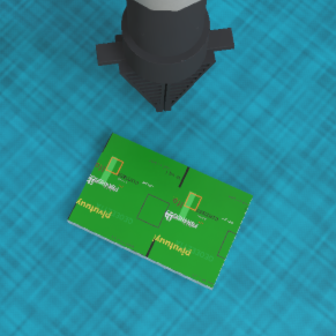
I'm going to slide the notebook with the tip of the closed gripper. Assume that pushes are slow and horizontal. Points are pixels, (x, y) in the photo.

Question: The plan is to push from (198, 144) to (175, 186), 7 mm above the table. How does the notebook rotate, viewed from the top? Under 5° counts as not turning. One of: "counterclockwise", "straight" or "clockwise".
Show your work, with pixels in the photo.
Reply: In the photo, it goes mostly down.
The center of mass is at (160, 209).
The push's line passes through the center of mass.
Pushing down, through the center of mass, slides it with almost no turn.
Answer: straight
